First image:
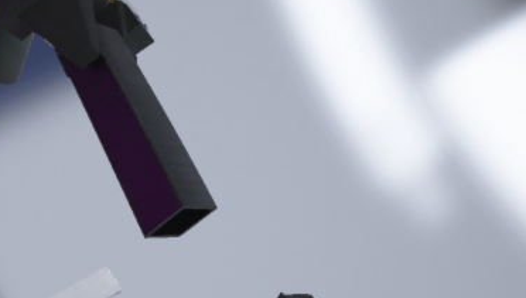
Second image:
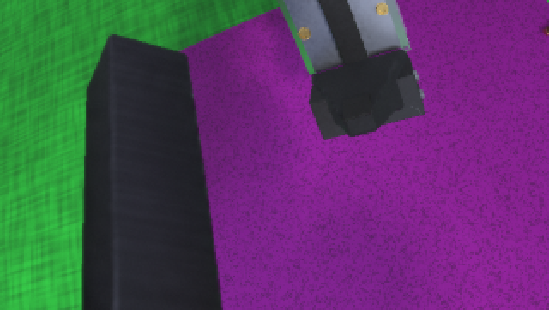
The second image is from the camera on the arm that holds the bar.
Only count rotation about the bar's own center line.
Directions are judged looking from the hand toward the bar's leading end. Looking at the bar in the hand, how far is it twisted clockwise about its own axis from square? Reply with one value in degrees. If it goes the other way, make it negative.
19

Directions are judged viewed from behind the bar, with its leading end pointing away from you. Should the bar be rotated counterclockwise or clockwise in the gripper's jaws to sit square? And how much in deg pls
Counterclockwise, 19°

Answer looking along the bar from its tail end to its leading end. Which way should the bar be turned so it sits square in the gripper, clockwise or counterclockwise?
Counterclockwise

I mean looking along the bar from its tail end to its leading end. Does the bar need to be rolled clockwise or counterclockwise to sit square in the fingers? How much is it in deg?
Counterclockwise, 19°
